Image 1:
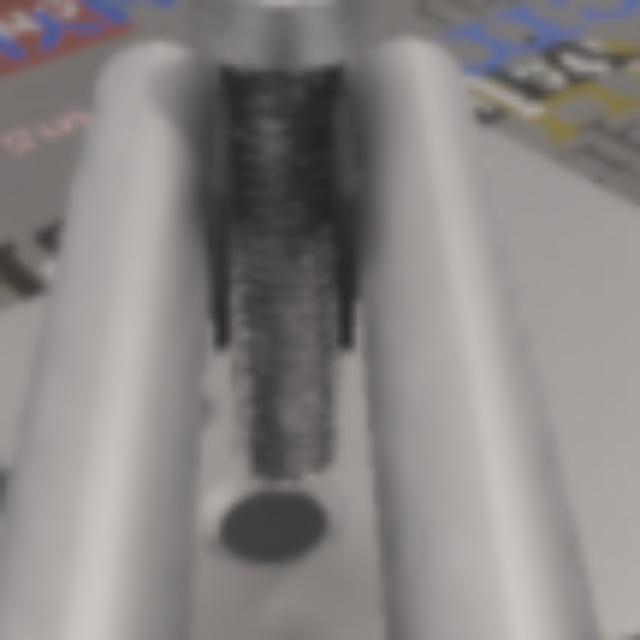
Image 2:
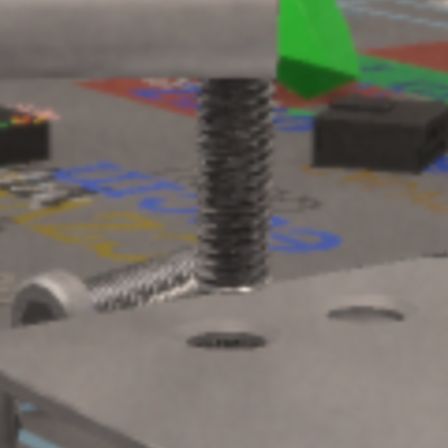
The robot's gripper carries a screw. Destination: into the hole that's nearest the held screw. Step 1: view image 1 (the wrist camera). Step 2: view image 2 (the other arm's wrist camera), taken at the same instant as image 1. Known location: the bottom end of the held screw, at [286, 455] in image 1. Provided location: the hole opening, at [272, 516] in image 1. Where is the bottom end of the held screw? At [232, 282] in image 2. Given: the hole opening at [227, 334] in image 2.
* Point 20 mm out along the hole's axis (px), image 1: [246, 349]
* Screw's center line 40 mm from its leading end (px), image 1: [282, 67]
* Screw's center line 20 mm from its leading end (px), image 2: [235, 117]
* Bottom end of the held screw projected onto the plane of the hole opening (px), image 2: [231, 338]
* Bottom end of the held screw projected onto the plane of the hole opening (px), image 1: [294, 511]
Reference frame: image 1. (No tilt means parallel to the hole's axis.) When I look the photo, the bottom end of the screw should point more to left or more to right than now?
right
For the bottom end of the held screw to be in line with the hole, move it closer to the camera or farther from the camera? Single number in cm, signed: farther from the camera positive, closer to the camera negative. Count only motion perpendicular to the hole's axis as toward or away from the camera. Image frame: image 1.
-0.02
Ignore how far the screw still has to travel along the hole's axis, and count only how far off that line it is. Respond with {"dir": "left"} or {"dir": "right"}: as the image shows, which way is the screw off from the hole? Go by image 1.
{"dir": "right"}
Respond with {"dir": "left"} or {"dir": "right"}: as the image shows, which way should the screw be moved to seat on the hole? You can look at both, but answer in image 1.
{"dir": "left"}
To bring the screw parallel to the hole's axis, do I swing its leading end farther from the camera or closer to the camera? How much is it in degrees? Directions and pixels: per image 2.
Closer, 6 degrees
